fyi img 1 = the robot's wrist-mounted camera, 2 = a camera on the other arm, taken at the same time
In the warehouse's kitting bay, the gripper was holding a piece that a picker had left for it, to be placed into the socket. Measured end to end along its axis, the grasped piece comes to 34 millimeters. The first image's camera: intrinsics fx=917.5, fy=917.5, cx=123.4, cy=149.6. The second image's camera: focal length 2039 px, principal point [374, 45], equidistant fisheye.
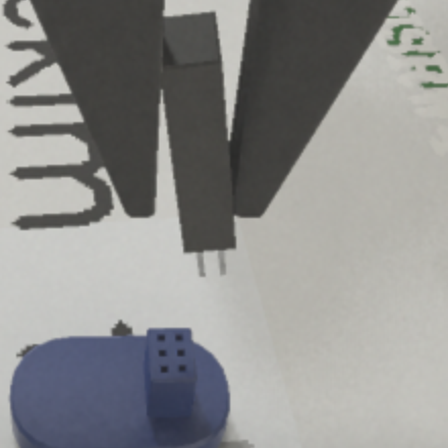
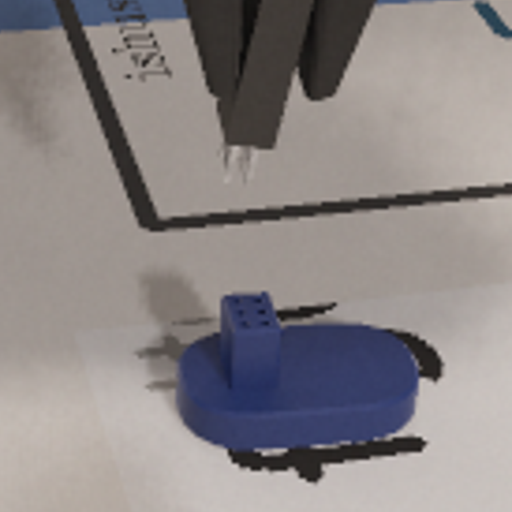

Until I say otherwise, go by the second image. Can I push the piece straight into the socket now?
No. Tilt the piece's back end 10° left, pivoting on its leading end. Roll it 2° counterclockwise, as seen from its back end. Shift the piece 3.2 mm right. Then guide it straight in.
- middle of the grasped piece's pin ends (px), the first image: [211, 257]
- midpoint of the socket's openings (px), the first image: [171, 352]
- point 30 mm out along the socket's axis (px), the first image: [192, 205]
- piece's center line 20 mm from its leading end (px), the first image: [198, 138]
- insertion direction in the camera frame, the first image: [-0.04, 0.72, 0.69]
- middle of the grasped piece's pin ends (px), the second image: [233, 171]
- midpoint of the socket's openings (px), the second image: [251, 311]
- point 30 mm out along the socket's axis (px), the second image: [263, 109]
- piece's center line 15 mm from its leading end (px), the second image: [260, 66]
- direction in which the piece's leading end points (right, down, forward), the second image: [-0.25, 0.87, 0.43]
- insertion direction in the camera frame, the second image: [-0.08, 0.88, 0.46]
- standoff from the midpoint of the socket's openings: 21.0 mm
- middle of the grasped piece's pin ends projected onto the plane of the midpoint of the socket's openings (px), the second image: [226, 310]
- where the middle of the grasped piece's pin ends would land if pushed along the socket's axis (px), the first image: [194, 355]
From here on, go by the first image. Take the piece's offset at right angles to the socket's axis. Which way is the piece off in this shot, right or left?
It's off to the right.
